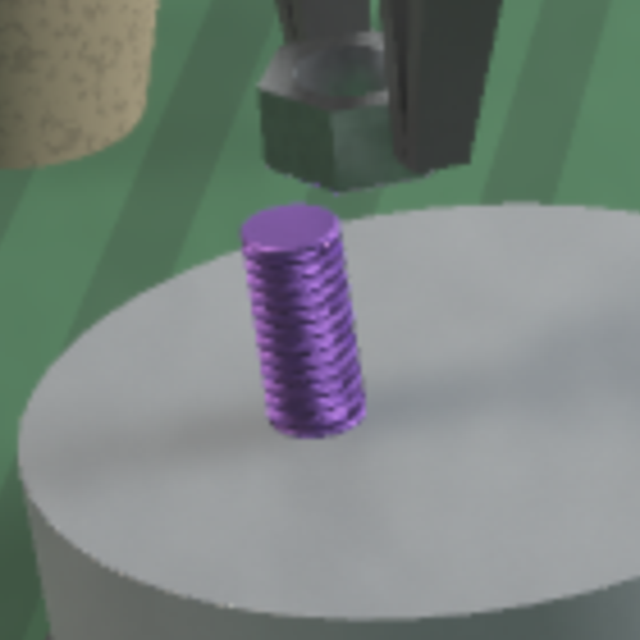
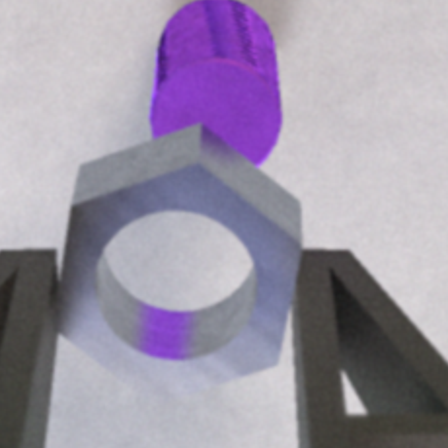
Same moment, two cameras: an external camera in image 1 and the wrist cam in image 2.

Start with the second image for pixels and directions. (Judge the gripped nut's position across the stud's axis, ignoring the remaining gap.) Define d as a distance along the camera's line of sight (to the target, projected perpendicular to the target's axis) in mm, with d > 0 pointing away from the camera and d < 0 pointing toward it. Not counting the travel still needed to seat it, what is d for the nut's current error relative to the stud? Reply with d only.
5.7
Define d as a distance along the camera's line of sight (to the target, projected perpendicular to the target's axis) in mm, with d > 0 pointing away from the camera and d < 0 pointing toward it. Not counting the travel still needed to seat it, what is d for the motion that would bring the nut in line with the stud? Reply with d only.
-5.7
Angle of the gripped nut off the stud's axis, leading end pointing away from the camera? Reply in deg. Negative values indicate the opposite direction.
-3
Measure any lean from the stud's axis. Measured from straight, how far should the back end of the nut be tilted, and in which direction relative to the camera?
3°, toward the camera
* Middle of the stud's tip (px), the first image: (289, 225)
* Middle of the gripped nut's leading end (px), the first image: (358, 154)
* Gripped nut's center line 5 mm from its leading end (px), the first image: (353, 93)
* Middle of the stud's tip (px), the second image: (215, 122)
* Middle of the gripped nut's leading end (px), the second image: (180, 240)
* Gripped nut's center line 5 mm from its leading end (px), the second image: (177, 274)
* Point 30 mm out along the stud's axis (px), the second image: (215, 300)
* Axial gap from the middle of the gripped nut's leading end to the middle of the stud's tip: 5.0 mm
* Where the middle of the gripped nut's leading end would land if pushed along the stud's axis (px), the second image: (181, 213)
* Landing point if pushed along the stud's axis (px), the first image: (367, 213)
